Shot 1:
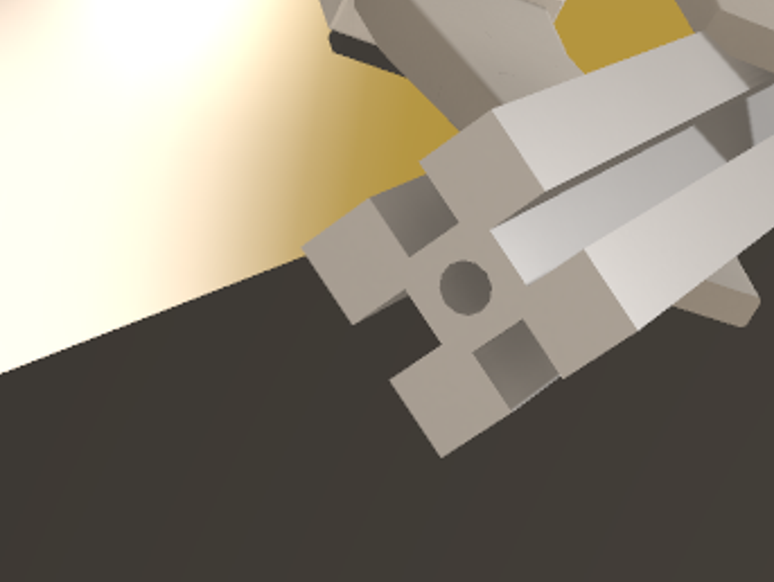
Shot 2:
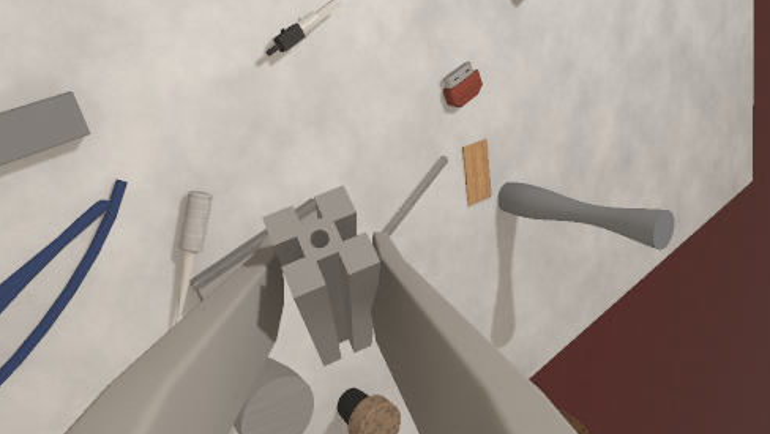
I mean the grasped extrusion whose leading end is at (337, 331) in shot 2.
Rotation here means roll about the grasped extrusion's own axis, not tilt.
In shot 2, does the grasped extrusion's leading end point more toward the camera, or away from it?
Away

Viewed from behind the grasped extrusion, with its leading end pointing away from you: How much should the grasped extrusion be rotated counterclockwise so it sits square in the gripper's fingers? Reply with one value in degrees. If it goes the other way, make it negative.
-23

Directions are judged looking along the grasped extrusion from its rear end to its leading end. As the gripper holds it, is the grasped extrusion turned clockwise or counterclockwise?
Counterclockwise
